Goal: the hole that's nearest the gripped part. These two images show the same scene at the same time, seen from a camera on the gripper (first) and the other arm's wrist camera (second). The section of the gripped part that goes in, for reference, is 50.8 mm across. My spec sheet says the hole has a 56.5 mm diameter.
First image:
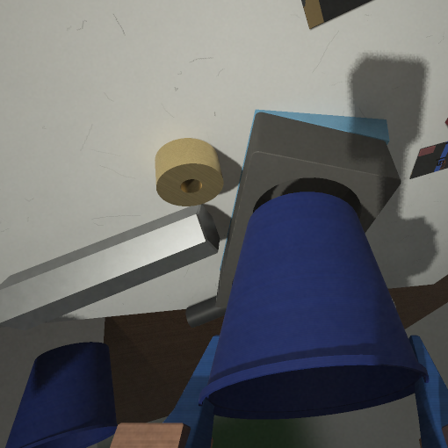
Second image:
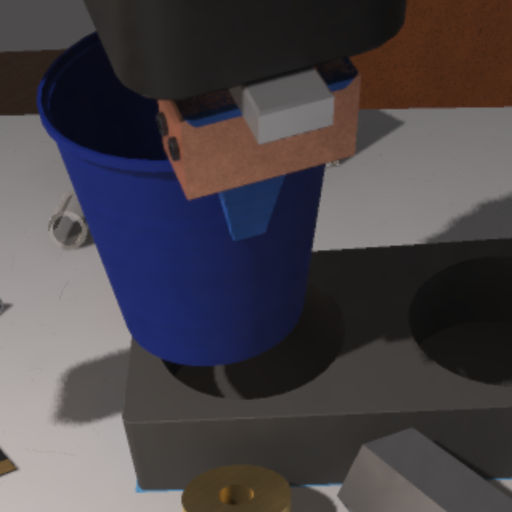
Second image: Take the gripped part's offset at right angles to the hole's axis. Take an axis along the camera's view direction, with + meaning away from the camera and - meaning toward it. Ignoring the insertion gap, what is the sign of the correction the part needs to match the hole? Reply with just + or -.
+

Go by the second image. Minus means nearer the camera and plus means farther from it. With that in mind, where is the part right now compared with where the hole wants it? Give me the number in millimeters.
-5.2 mm

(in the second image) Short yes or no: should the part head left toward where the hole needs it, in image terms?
No

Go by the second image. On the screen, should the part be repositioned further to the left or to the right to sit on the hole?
It should be repositioned further to the right.

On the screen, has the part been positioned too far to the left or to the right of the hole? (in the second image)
It has been positioned too far to the left.
